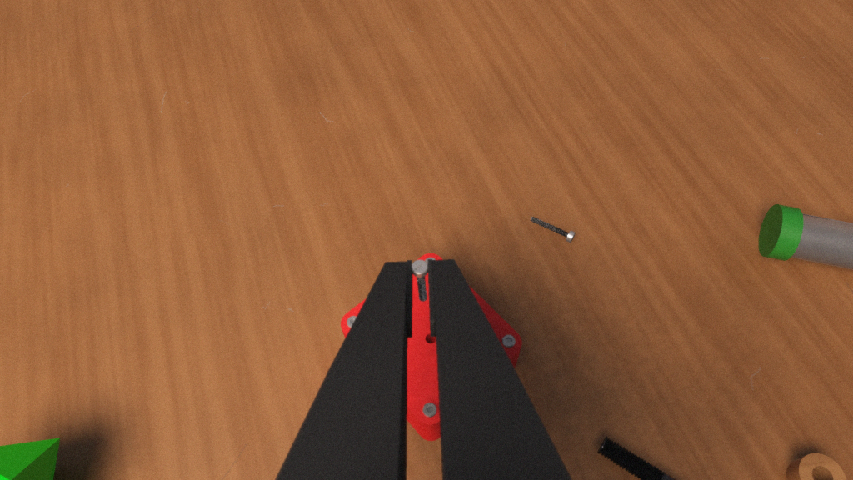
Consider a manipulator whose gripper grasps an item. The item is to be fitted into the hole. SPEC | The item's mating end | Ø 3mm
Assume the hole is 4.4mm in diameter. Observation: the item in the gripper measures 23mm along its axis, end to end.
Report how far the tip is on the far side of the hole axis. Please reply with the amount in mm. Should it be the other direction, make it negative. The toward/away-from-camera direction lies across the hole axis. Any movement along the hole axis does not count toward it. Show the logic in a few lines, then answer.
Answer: Tip at (423, 298), hole at (430, 338)
Gap along the axis ≈ 31.8 mm
Pushed straight in, it lands at (425, 332)
Its miss has a component of 6.6 px away from the camera
Scale that way ≈ 2.29 px/mm
Offset = 6.6 / 2.29 = 2.9 mm
Answer: 2.9

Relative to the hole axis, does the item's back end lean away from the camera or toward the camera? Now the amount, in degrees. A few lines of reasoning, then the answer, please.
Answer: If it were straight, the item would be seen about 26° from end-on
It's seen about 28° from end-on
Its back end leans 28 - 26 = 2° away from the camera, so its tip points toward the camera
Answer: away, 2°

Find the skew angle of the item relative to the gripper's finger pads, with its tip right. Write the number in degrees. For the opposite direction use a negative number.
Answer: 1

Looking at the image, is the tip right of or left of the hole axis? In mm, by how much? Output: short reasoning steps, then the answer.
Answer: Tip at (423, 298), hole at (430, 338)
Gap along the axis ≈ 31.8 mm
Pushed straight in, it lands at (425, 332)
Its miss has a component of 4.9 px left
Scale that way ≈ 2.45 px/mm
Offset = 4.9 / 2.45 = 2.0 mm
Answer: left, 2.0 mm

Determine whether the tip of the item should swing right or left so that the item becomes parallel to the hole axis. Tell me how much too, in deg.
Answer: left, 1°
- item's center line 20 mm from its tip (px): (420, 270)
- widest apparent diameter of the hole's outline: 11 px
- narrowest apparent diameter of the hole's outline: 10 px
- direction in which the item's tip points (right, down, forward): [0.04, 0.55, 0.83]
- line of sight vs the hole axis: 22°
